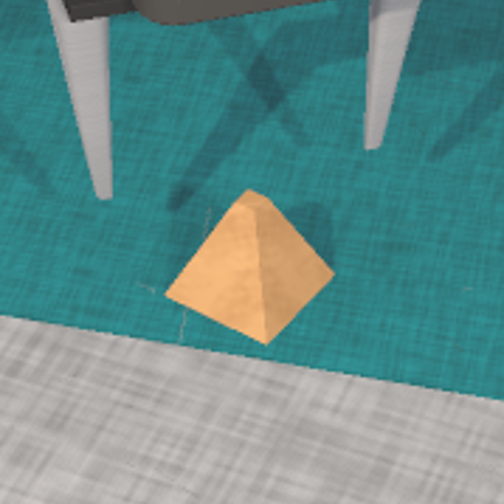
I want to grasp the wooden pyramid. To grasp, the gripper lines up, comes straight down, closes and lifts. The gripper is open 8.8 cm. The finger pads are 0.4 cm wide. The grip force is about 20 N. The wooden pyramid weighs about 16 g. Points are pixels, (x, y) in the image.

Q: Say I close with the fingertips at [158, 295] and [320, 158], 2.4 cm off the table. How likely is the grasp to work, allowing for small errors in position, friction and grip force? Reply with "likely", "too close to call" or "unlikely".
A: likely
